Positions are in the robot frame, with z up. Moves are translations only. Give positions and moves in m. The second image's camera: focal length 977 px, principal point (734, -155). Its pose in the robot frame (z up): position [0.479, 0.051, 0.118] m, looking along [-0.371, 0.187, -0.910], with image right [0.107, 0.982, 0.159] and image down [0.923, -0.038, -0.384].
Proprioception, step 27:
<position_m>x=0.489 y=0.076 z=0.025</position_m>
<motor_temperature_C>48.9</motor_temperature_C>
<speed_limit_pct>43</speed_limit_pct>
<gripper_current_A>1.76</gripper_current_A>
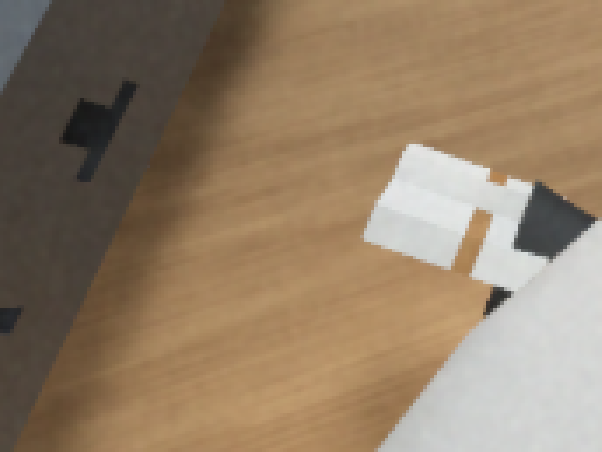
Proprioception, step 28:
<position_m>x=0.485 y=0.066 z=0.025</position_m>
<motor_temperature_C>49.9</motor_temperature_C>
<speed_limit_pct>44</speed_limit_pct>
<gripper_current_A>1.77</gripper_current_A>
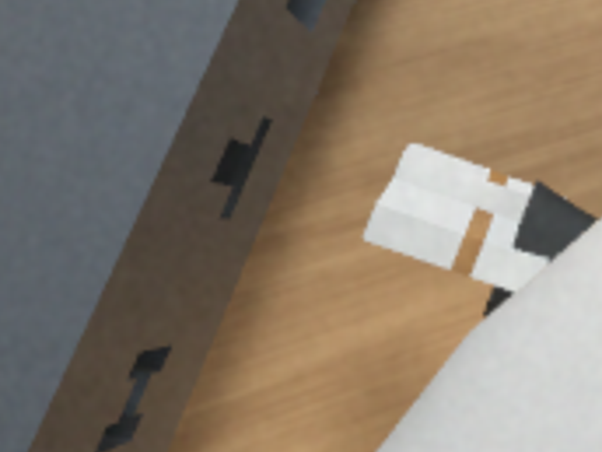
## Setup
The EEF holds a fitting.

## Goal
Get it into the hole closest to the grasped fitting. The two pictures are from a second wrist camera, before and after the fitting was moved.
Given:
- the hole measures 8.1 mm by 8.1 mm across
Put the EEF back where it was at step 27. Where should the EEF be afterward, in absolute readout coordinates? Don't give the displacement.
x=0.489 y=0.076 z=0.025
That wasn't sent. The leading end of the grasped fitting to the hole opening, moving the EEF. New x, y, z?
x=0.481 y=0.055 z=0.027
